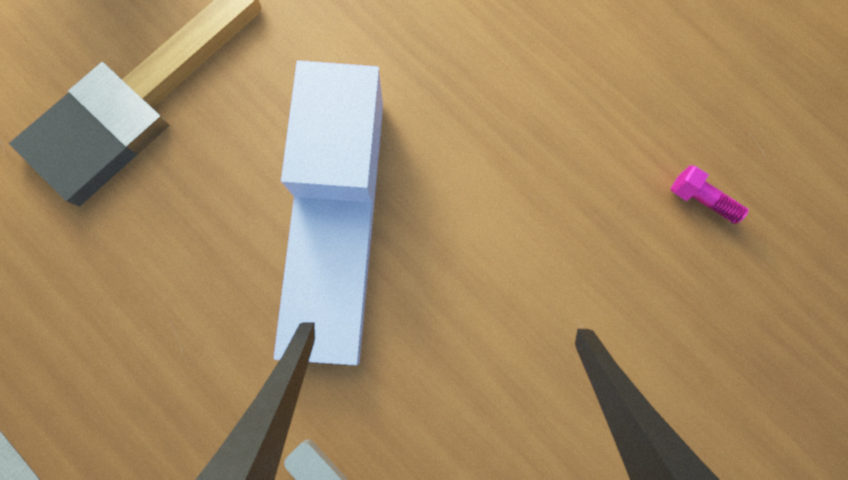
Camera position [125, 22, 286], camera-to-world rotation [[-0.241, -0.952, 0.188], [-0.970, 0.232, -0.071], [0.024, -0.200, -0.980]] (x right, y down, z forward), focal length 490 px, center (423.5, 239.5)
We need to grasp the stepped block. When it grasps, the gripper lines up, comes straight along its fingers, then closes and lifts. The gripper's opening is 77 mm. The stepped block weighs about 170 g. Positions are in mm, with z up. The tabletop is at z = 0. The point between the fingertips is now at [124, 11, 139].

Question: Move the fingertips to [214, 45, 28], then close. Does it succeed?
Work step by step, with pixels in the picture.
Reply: Open fingertips: [260, 187] and [401, 191]
Their height above the table: 28 mm
Way in: clear.
The fingers overlap it by 10 mm from their tips.
Width at the pads: 43 mm
Once gripped, the pads press on it head-on.
Weight: about 170 g
Center of mass: [334, 182]
The pads can hold that.
Answer: Yes.

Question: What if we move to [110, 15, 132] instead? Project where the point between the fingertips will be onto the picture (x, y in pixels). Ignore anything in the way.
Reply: [445, 381]

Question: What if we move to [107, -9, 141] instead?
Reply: [530, 373]

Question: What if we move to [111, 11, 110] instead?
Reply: [450, 372]
